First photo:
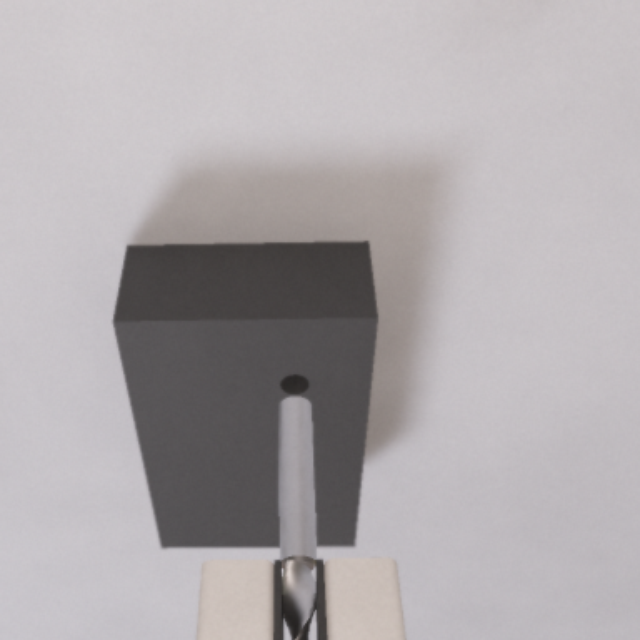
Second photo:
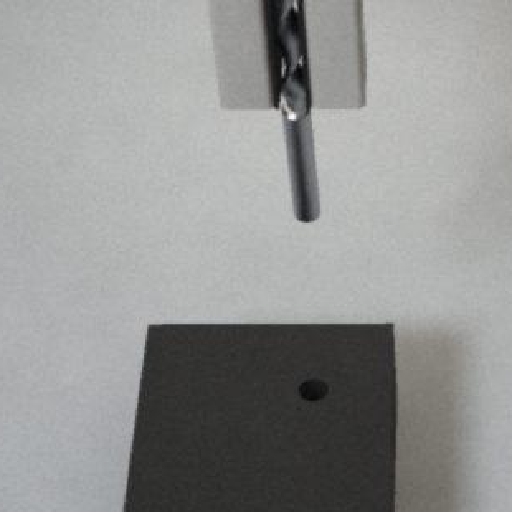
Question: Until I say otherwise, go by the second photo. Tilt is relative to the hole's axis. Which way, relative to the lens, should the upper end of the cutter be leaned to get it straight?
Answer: Away from the lens
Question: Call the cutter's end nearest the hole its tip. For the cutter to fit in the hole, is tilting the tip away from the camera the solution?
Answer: No
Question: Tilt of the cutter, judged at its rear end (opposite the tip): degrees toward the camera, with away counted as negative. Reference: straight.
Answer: 4°
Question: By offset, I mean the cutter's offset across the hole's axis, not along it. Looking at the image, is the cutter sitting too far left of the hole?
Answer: No
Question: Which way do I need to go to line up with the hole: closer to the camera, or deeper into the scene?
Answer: Closer to the camera.
